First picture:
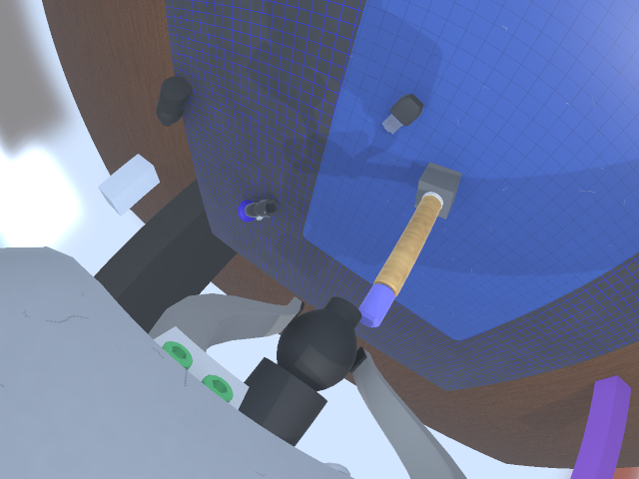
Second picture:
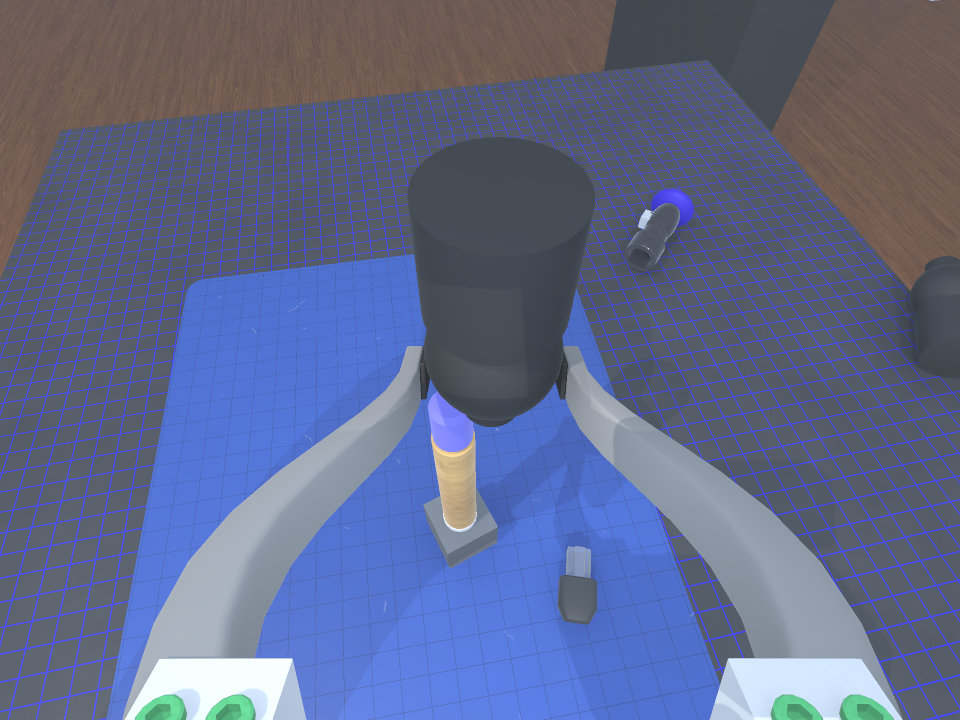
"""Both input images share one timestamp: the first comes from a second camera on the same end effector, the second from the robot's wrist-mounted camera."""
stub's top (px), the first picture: [366, 321]
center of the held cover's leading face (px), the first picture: [346, 308]
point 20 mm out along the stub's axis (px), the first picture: [347, 351]
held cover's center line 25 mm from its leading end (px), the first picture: [320, 345]
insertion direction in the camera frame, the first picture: [0.55, -0.68, 0.49]
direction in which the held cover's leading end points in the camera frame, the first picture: [0.56, -0.68, 0.48]
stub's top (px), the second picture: [450, 403]
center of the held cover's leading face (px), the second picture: [490, 401]
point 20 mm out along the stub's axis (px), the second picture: [447, 369]
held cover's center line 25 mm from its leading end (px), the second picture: [493, 356]
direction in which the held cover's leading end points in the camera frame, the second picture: [-0.01, 0.58, 0.81]
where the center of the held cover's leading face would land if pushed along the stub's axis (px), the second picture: [490, 401]
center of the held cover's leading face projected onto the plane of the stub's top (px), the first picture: [346, 307]
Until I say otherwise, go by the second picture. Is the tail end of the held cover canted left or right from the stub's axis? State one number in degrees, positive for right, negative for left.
1
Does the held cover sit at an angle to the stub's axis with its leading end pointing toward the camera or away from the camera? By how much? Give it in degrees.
toward, 1 deg
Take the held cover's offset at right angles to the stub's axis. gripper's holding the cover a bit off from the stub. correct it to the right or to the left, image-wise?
to the left
